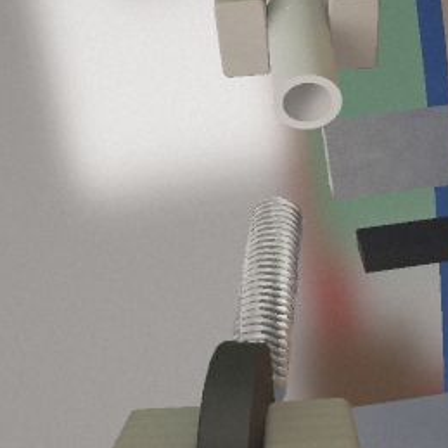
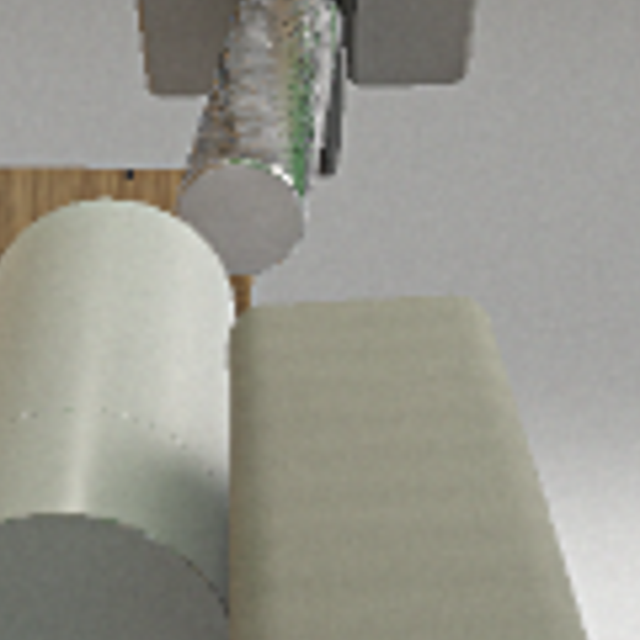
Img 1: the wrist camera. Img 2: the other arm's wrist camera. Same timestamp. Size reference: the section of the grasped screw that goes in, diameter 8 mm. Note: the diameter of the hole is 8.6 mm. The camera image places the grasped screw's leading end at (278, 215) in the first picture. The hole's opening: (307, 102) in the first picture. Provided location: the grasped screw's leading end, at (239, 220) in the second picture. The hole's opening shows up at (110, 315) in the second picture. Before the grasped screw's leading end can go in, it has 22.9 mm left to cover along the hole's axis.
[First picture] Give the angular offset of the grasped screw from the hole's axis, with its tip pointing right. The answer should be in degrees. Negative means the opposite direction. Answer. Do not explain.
+7
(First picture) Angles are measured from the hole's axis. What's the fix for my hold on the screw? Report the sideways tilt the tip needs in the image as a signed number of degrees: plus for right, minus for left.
-7°
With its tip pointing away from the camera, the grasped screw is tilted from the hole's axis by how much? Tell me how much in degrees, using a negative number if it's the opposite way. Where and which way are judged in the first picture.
+7
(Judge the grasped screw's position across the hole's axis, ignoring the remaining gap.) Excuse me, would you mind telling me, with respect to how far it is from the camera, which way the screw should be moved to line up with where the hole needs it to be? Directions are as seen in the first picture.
Nearer the camera
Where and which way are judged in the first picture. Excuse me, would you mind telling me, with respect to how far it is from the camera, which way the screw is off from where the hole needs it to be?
Too far from the camera
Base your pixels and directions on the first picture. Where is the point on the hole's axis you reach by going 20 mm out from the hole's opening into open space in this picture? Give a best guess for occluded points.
(317, 183)
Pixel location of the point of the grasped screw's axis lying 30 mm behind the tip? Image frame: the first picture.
(256, 374)
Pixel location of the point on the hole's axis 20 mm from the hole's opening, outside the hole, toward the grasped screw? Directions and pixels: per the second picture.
(127, 184)
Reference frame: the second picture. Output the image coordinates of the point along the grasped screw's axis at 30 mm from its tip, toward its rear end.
(284, 36)
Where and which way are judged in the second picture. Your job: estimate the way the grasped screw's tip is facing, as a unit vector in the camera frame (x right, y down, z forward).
[-0.15, 0.37, -0.92]
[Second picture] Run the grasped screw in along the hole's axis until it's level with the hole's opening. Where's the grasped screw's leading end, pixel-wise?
(243, 376)
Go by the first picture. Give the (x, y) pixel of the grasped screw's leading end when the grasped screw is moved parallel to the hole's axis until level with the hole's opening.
(272, 120)
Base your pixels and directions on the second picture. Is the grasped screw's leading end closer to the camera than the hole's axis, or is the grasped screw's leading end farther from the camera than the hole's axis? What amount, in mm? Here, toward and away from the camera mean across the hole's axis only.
farther, 2.9 mm
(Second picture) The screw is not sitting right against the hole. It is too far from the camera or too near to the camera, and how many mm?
Too far from the camera, by 2.9 mm.
